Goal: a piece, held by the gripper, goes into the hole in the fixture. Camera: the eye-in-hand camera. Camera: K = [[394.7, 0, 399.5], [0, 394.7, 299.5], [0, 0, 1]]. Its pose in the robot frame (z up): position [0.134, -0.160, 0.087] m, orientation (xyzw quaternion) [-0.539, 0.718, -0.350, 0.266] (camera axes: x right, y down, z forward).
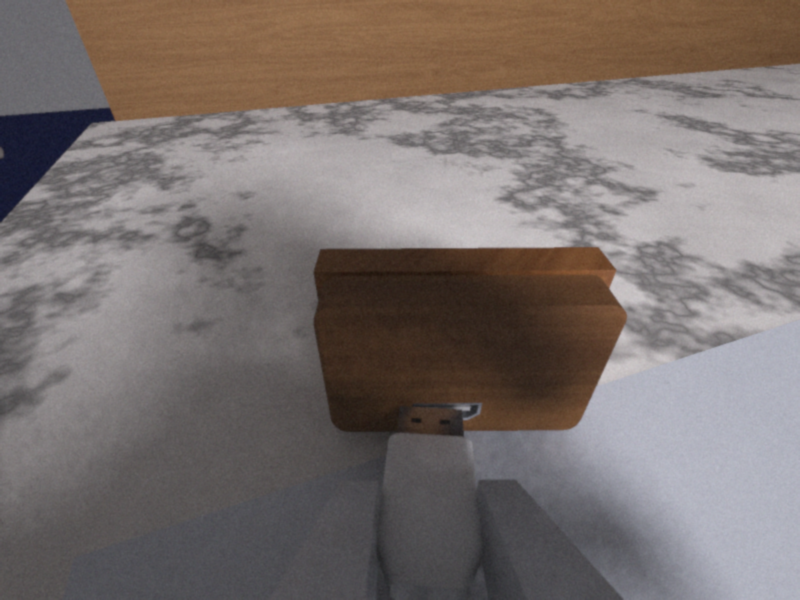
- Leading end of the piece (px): (430, 414)
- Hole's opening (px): (446, 411)
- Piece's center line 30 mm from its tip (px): (428, 550)
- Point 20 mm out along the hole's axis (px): (456, 498)
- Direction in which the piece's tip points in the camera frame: [0.08, -0.49, 0.87]
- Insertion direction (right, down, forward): [-0.01, -0.61, 0.79]
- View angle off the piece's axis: 45°
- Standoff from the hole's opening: 0.001 m
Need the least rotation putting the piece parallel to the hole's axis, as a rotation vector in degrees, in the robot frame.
[-2, -8, 5]
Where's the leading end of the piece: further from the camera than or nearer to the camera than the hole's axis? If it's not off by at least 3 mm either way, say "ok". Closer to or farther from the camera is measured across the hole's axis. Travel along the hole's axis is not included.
ok
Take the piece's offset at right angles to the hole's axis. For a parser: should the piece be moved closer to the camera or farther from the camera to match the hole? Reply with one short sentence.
It should be moved farther from the camera.
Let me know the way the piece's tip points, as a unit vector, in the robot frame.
[0.93, -0.35, -0.15]
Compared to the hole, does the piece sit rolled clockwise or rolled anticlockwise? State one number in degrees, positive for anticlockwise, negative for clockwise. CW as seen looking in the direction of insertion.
0
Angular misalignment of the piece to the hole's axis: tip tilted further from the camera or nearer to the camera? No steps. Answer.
Further
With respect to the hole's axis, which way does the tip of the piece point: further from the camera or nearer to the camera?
Further
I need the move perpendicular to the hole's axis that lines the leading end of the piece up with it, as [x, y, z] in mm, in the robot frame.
[-1.0, -3.7, -0.5]
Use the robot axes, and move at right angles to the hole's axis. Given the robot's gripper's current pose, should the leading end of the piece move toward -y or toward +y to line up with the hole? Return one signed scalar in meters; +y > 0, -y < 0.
-0.004
